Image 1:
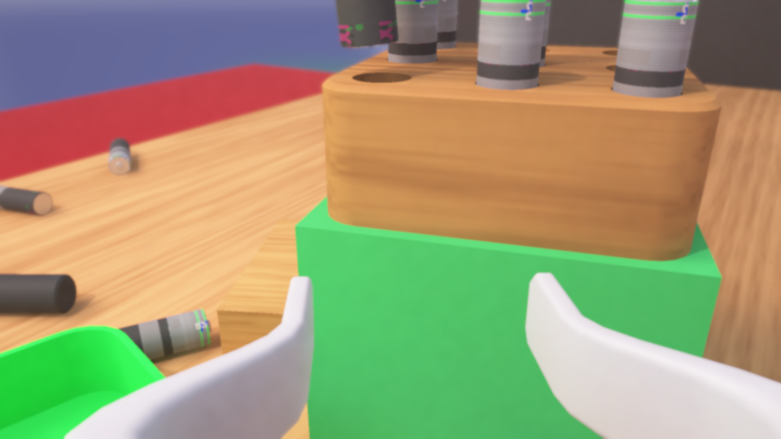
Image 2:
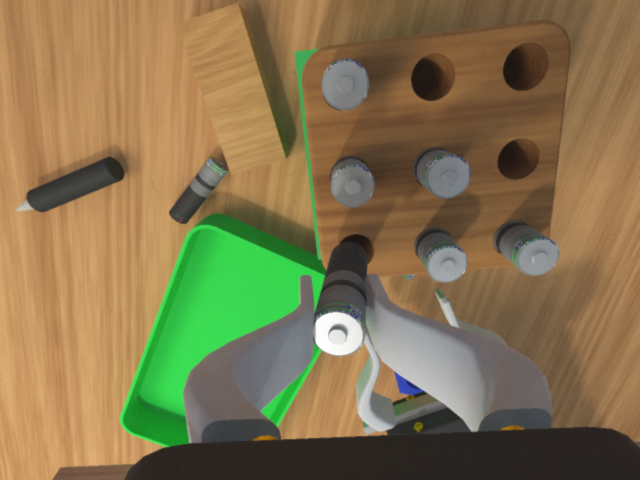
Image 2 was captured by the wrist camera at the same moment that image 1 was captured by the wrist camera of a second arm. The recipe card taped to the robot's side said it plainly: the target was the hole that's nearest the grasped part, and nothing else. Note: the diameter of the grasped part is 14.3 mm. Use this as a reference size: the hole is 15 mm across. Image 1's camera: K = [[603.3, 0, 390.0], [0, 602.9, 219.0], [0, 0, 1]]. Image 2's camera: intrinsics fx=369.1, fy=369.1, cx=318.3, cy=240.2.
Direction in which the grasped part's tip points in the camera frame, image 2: [0.13, -0.34, 0.93]
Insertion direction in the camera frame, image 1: [0.00, 0.92, 0.39]
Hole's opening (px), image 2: (355, 251)
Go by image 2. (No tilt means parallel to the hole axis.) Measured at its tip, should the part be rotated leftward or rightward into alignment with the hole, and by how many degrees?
Leftward, 6°
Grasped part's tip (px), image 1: (370, 44)
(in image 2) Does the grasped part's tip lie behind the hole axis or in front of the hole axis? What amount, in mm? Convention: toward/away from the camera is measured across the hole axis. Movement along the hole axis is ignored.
0.6 mm in front
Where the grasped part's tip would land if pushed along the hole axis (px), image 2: (347, 251)
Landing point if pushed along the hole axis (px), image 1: (370, 76)
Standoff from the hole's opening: 7.8 mm
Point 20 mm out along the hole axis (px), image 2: (359, 272)
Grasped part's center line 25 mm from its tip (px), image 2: (344, 289)
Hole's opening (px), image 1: (381, 77)
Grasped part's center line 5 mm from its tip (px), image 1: (367, 23)
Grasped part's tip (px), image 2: (348, 258)
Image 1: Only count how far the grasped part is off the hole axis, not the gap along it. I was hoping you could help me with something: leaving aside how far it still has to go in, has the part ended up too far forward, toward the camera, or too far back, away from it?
back
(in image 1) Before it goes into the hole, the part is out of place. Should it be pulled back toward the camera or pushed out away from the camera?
Pulled back
